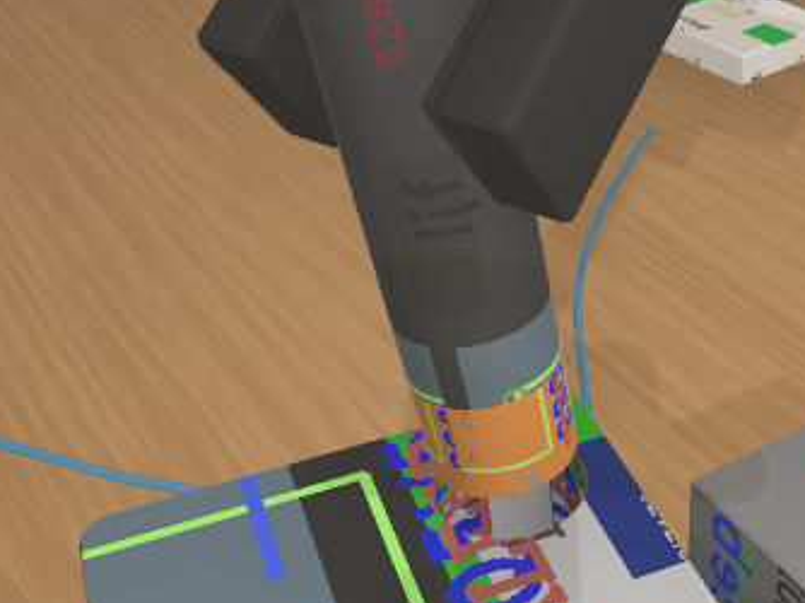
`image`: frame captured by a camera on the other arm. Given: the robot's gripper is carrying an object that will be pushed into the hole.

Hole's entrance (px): [509, 483]
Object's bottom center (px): [505, 450]
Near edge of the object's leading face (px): [510, 498]
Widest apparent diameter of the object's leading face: 146 px
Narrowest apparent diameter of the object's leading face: 91 px
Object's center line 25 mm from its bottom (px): [464, 279]
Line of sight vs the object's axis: 51 deg
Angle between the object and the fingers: 59 deg
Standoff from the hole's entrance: 0.7 cm
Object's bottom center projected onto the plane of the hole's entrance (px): [510, 493]

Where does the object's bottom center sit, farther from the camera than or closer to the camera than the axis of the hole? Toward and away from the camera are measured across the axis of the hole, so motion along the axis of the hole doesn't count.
Closer

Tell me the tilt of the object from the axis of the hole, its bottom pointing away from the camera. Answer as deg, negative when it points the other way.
-2

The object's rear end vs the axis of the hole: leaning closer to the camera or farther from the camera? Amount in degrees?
2 deg farther

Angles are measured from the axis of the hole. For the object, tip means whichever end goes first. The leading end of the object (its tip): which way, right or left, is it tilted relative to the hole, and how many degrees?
Right, 5°

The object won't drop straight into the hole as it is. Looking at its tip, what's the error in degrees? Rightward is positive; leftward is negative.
+5°
